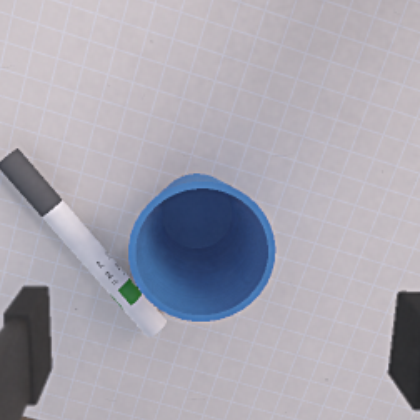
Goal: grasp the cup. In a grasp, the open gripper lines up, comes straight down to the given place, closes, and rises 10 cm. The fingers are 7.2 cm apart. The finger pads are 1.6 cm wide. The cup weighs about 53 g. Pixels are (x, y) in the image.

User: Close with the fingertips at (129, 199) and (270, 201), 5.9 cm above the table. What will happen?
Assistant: It's held firmly, and lifts cleanly.
